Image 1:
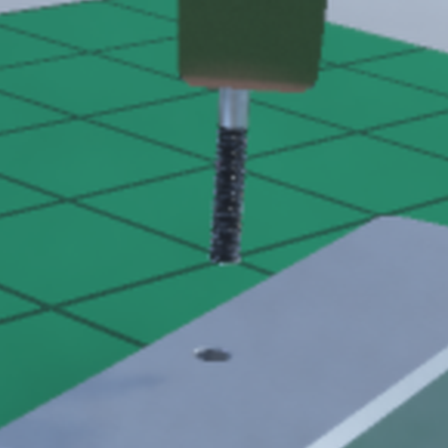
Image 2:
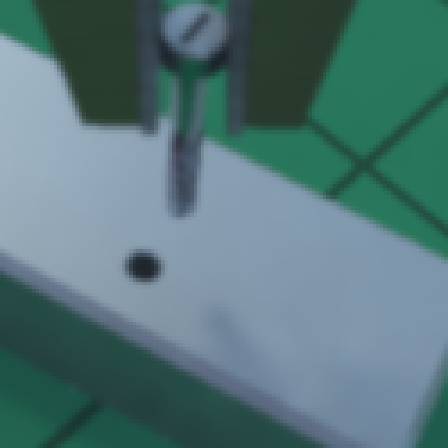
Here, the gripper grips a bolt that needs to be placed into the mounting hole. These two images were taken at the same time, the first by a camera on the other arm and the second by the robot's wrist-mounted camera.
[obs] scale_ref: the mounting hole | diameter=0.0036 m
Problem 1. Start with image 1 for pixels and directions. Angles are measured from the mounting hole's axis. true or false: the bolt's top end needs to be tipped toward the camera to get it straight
true
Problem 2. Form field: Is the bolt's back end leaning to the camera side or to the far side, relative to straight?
The back end leans 4° to the far side.
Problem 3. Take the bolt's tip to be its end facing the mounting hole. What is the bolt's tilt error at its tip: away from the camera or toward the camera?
The tip is off by 4° toward the camera.
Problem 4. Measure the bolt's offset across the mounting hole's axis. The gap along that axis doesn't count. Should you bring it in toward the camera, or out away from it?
Out away from it
